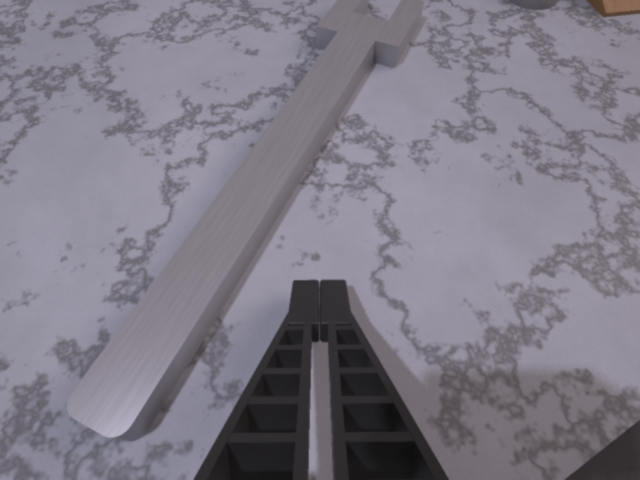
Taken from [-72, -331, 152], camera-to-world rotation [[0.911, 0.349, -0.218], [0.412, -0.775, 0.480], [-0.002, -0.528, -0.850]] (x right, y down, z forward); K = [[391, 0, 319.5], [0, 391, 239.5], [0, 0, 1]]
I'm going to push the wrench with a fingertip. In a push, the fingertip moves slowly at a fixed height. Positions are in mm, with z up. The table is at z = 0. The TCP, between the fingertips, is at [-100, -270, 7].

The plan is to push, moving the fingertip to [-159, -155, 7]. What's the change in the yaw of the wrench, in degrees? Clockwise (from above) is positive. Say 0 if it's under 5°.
0
